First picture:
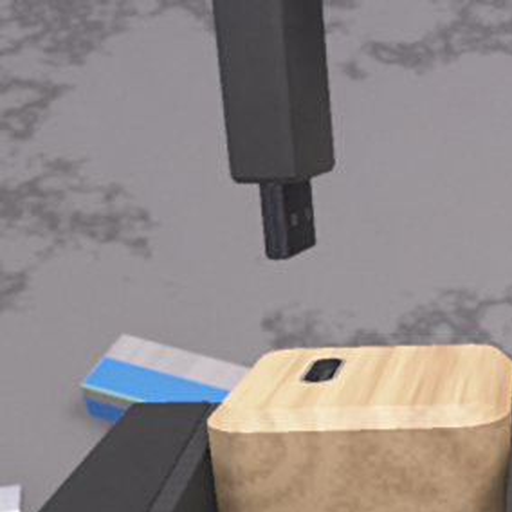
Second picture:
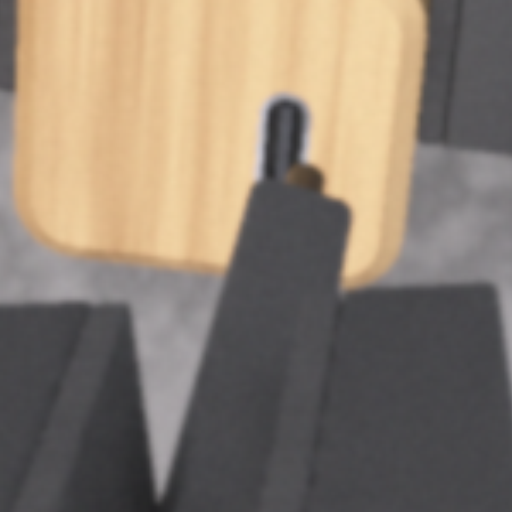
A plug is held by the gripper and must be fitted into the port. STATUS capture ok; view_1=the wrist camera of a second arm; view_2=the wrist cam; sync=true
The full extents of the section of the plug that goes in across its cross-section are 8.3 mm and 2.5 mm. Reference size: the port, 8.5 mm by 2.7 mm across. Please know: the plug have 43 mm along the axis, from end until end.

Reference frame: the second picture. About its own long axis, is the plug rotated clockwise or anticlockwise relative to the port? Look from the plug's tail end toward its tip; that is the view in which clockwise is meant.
clockwise
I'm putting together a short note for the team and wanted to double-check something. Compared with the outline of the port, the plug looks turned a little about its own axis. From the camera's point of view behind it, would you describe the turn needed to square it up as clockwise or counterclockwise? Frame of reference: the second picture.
Counterclockwise
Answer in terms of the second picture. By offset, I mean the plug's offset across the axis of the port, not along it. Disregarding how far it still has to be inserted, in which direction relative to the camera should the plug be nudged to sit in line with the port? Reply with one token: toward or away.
away
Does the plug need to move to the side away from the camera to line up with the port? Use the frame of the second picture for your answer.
Yes
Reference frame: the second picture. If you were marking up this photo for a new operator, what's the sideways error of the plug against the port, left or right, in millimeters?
Right, 1.7 mm
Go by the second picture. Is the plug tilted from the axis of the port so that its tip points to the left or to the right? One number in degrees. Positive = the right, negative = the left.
0
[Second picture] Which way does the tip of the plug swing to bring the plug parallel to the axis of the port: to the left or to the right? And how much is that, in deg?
0°
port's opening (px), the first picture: [323, 370]
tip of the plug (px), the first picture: [291, 252]
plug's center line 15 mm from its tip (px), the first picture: [276, 85]
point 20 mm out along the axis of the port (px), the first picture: [304, 160]
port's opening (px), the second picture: [282, 156]
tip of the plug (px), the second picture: [294, 219]
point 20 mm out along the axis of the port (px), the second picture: [251, 278]
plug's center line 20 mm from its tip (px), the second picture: [261, 358]
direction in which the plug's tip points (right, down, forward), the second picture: [-0.03, -0.46, 0.89]
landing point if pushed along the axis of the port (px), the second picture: [310, 152]
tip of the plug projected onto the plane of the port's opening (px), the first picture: [303, 372]
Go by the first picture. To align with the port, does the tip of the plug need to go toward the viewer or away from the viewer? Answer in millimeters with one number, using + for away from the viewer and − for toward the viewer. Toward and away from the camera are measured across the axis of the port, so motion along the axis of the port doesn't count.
0.2
